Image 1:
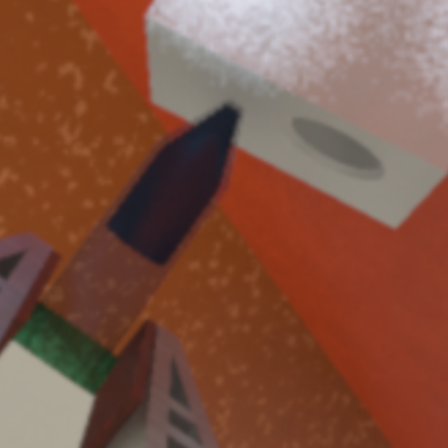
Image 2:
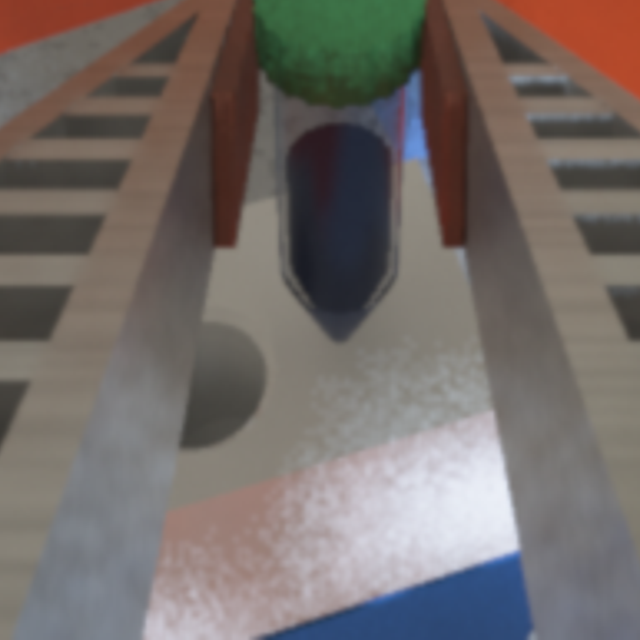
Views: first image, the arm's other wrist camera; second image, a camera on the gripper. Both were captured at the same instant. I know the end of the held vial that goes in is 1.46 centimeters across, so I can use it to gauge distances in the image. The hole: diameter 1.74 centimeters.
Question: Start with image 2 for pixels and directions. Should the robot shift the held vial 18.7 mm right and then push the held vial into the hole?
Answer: No. That move goes the wrong way. Tilt the held vial's back end 6° left, pivoting on its leading end. Shift the held vial 18.7 mm left. Then push it straight in.
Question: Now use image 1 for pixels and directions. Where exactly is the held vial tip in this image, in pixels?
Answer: (235, 106)
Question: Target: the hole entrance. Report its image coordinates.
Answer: (332, 149)
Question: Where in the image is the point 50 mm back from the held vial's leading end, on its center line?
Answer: (66, 340)
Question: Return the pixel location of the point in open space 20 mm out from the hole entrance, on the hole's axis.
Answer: (280, 247)
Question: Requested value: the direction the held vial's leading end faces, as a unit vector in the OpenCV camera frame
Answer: [0.56, -0.80, 0.20]
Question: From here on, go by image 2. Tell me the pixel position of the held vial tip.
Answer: (339, 330)
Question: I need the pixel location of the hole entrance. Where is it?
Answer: (197, 376)
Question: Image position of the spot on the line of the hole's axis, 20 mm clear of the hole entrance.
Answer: (168, 278)
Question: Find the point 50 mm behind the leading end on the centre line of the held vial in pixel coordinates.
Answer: (339, 31)
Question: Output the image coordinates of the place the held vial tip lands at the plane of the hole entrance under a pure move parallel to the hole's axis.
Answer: (340, 336)
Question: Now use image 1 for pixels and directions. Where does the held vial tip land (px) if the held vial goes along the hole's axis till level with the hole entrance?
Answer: (238, 100)
